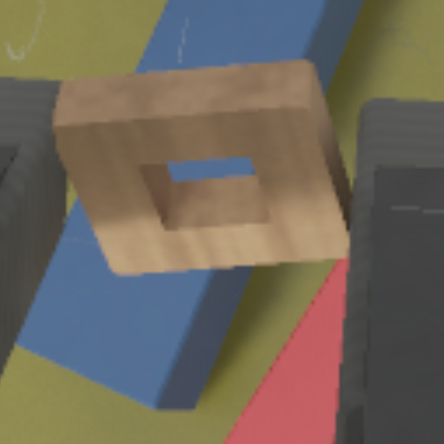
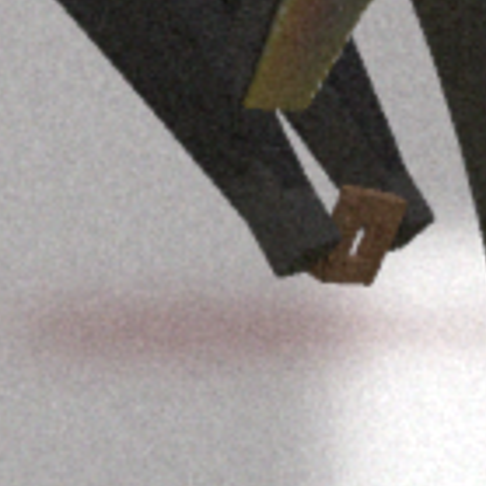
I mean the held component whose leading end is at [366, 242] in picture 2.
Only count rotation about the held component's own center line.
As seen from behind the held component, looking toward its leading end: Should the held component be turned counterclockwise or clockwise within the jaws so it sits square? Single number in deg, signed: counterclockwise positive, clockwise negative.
-13
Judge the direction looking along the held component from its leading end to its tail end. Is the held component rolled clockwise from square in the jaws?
yes
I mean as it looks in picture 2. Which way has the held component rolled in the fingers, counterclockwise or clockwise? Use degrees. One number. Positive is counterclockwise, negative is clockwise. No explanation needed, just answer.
-13
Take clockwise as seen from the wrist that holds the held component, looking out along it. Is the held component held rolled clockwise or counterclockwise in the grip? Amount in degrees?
counterclockwise, 13°
